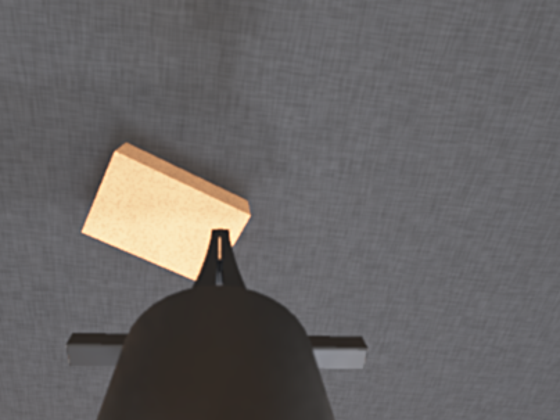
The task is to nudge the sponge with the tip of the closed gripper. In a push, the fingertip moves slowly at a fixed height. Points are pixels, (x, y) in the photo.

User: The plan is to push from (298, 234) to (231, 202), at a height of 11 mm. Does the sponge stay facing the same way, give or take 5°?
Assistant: No.

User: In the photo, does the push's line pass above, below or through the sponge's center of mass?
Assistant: Above it

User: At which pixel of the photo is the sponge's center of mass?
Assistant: (168, 215)
